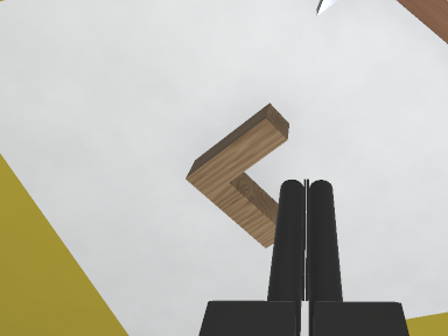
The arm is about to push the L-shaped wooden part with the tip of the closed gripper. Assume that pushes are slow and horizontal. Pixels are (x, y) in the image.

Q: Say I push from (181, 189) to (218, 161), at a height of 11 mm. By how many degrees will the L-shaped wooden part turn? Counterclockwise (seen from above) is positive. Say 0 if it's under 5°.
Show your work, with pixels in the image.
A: In the image, it goes mostly right.
The center of mass is at (244, 176).
The push's line passes above the center of mass.
Pushing right, above the center of mass, turns it clockwise.
Answer: -22
